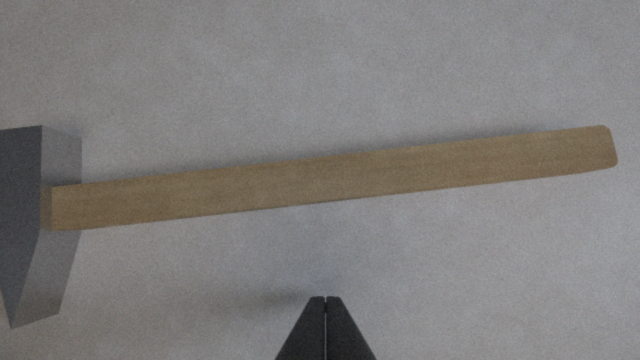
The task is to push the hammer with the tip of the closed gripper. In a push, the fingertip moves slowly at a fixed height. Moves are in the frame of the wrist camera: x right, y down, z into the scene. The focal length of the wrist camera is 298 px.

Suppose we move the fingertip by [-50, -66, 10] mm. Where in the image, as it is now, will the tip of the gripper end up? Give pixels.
[223, 157]

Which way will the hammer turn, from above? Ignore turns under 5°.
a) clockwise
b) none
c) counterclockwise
c
